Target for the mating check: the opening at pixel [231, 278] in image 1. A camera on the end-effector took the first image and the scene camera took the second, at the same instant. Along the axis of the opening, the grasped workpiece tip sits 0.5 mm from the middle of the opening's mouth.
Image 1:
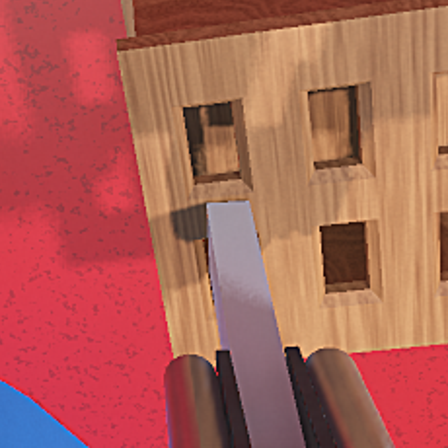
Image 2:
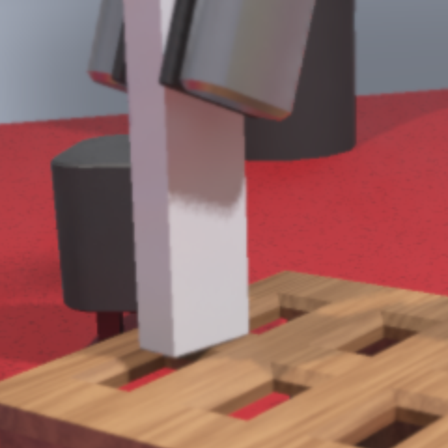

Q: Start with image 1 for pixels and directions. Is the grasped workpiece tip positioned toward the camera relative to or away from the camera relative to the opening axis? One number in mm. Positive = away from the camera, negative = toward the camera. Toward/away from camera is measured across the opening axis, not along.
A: -11.9
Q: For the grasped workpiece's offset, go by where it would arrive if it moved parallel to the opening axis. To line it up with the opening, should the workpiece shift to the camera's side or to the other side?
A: the other side
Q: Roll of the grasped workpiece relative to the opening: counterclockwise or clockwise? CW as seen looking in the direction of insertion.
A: clockwise
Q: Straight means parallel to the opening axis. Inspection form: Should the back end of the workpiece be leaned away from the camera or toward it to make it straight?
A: The back end should be leaned 2° away from the camera.
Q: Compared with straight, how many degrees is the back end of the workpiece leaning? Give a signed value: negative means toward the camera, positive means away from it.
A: -2°
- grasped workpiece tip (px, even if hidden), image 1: x=228, y=236
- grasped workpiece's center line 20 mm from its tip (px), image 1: x=243, y=312
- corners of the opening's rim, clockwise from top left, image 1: x=203, y=246, x=249, y=241, x=258, y=308, x=214, y=313
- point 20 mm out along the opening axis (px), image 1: x=246, y=358
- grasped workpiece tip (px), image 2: x=195, y=342
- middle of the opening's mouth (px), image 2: x=146, y=364
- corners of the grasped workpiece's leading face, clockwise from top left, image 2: x=143, y=349, x=214, y=328, x=245, y=335, x=174, y=357
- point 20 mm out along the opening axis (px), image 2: x=137, y=248
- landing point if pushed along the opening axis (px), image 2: x=195, y=345
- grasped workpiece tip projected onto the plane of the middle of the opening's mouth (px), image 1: x=228, y=234
